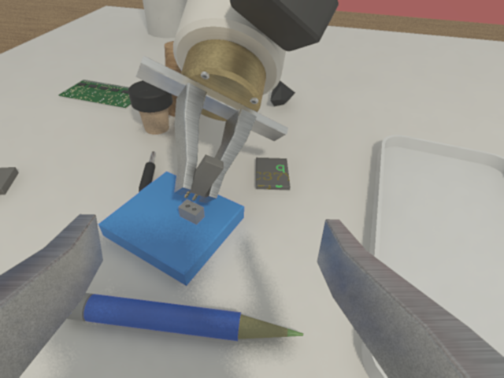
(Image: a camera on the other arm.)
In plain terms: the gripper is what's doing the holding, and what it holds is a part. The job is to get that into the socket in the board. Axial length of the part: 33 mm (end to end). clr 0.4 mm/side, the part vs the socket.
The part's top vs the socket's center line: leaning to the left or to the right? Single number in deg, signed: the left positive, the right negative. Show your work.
Tip at (189, 198)
30 mm back along its center line: (212, 165)
If it were straight, that would be at (184, 158)
The difference has a component of 26.4 px to the right
At about 1.84 px/mm, that's 26.4 / 1.84 = 14.3 mm
Its top leans asin(14.3 / 30) = 28° that way, so its tip points to the left
So: -28
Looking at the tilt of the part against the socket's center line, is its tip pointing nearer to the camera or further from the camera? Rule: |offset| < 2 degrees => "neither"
further
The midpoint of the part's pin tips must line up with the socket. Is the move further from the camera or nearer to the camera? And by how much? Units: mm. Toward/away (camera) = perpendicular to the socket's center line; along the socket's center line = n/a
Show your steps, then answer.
Tip at (189, 198), socket at (191, 207)
Gap along the axis ≈ 7.1 mm
Pushed straight in, it lands at (190, 206)
Its miss has a component of 0.7 px further from the camera
Scale that way ≈ 1.13 px/mm
Offset = 0.7 / 1.13 = 0.6 mm
So: nearer, 0.6 mm
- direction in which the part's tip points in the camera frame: [-0.52, 0.62, 0.58]
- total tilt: 30 degrees
